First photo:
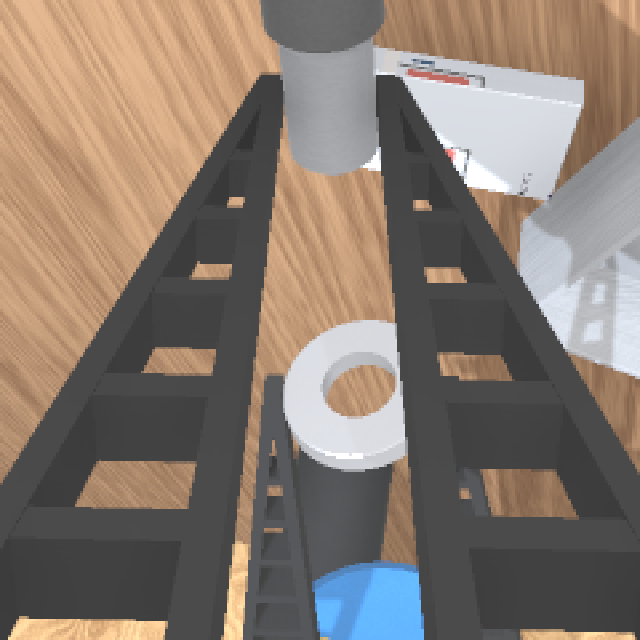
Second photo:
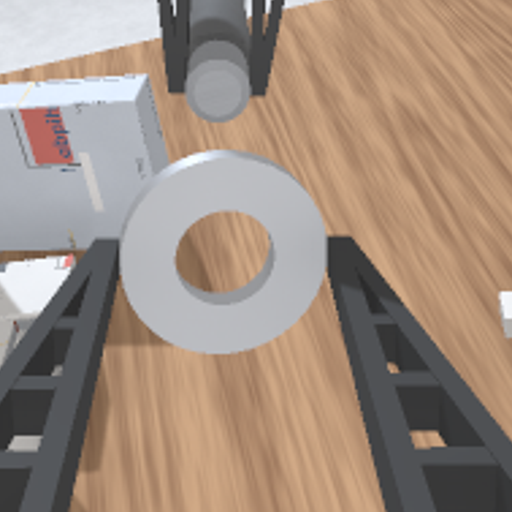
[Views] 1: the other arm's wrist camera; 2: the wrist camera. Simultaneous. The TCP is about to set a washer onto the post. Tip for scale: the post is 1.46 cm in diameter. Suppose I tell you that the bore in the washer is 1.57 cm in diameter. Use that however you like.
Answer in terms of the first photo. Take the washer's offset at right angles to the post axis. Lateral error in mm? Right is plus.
1.1 mm
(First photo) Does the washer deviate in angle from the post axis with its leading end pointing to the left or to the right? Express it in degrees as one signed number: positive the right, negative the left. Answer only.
-9
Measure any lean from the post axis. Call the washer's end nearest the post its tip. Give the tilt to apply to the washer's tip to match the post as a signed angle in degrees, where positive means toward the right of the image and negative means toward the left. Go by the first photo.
+9°
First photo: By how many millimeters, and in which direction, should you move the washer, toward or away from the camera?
8.0 mm toward the camera
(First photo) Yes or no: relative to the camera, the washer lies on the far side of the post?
Yes
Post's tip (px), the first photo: (334, 153)
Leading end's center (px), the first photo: (358, 383)
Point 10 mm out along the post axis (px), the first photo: (338, 198)
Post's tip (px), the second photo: (217, 93)
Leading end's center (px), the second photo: (220, 247)
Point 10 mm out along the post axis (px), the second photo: (217, 104)
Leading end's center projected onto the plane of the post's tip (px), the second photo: (219, 128)
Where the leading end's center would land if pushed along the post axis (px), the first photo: (338, 121)
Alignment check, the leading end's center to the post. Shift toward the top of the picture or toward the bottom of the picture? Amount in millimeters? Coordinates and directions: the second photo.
Up, 8.1 mm
